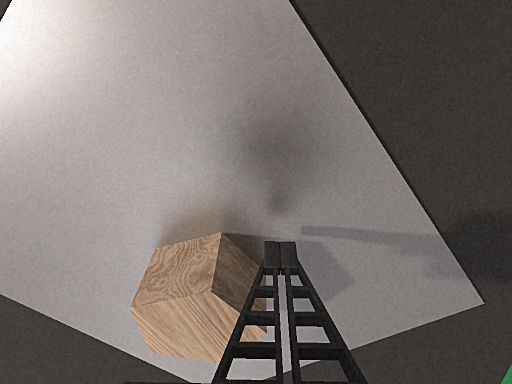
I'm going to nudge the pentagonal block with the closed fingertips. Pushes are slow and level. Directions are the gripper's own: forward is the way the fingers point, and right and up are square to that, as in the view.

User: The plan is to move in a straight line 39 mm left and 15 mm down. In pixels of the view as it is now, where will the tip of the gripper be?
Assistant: (211, 262)

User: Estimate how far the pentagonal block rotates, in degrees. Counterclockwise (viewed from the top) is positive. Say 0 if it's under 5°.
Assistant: 23
